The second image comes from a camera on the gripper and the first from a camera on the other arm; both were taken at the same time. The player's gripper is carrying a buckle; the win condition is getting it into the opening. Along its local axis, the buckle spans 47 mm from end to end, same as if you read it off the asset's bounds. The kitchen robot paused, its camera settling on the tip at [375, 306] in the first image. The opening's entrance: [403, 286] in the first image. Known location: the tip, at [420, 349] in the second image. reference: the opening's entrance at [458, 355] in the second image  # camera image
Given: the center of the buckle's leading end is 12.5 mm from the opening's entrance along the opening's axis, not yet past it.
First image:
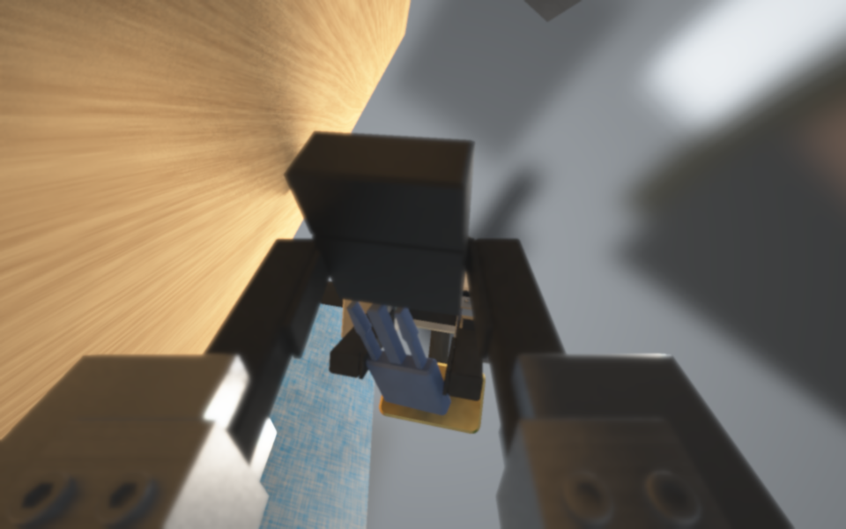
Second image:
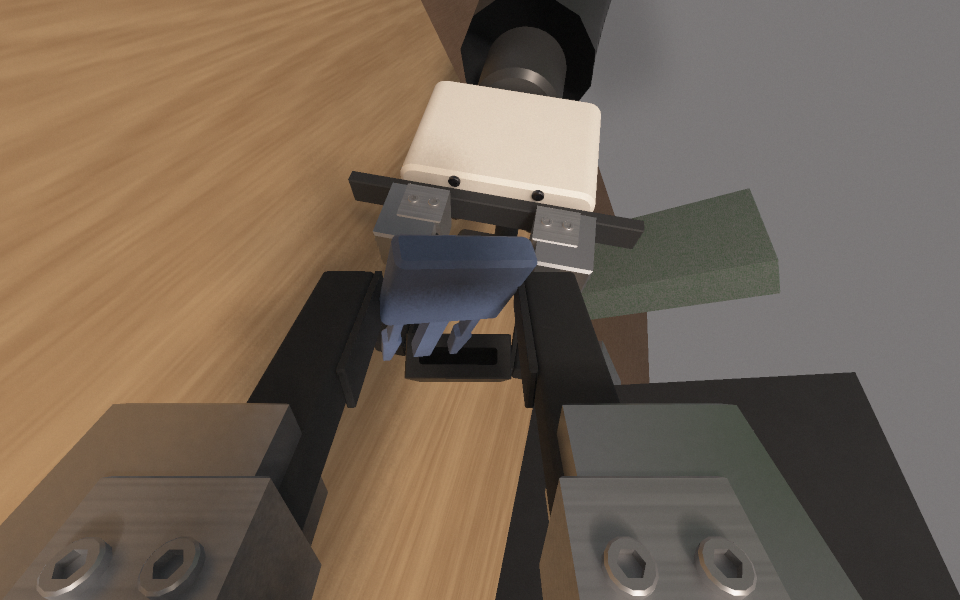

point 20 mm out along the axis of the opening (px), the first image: [410, 321]
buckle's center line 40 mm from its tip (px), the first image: [411, 389]
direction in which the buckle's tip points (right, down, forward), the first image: [-0.26, -0.82, -0.51]
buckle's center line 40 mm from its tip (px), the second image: [459, 270]
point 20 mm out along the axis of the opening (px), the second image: [457, 348]
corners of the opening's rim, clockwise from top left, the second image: [419, 346], [497, 347], [497, 364], [418, 364]
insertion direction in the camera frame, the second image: [-0.04, 0.23, 0.97]
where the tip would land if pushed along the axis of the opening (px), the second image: [424, 354]
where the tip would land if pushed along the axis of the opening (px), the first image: [367, 283]
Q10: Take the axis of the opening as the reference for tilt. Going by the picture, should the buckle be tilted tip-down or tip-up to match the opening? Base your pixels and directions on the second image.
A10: tip-up
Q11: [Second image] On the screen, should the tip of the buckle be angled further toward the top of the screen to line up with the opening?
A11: Yes
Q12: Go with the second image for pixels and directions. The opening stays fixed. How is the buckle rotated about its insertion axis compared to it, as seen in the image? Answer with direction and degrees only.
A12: counterclockwise 10.4 degrees
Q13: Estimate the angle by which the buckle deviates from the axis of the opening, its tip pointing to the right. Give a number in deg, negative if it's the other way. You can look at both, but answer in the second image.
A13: -16.0
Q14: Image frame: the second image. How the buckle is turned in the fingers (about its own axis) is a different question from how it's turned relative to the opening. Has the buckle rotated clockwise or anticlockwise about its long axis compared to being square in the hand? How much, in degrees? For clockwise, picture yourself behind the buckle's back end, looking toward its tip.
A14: anticlockwise, 13.3 degrees
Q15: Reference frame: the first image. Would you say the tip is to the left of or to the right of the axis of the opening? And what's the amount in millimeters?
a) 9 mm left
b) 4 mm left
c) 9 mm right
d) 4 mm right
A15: a
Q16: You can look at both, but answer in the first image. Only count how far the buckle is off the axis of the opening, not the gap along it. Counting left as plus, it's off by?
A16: 9 mm
